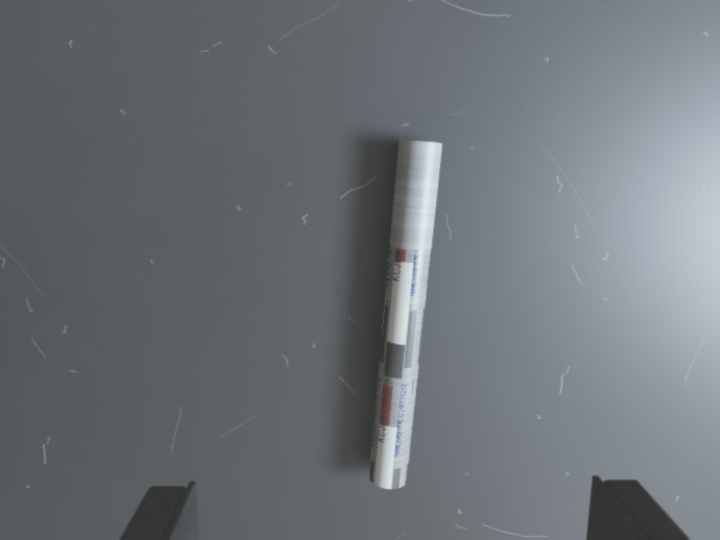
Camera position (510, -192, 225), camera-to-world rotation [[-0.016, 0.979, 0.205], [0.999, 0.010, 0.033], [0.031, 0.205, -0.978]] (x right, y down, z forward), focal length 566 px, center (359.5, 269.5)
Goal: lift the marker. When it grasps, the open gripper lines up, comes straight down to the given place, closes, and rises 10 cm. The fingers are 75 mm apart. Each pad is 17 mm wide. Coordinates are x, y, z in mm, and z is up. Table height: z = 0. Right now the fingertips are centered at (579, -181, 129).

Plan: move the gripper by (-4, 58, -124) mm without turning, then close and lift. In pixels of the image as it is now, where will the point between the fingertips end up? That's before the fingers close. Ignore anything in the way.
(509, 315)

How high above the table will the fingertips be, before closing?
5 mm

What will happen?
A finger hits the marker on the way in.

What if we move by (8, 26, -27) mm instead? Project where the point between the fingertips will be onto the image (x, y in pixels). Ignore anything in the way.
(492, 477)

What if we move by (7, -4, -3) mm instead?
(373, 536)
